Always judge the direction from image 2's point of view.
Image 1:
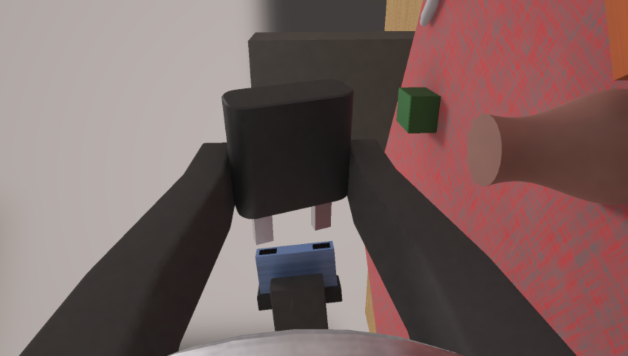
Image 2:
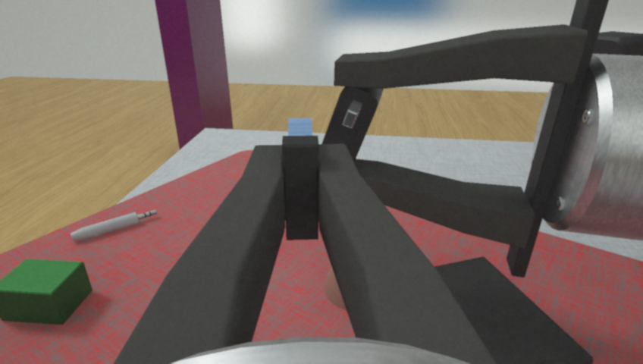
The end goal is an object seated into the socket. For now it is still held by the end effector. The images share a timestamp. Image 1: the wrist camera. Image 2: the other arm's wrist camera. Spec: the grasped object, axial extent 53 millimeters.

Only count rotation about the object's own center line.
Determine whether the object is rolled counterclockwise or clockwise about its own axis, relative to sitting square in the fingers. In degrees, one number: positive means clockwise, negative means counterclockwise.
18
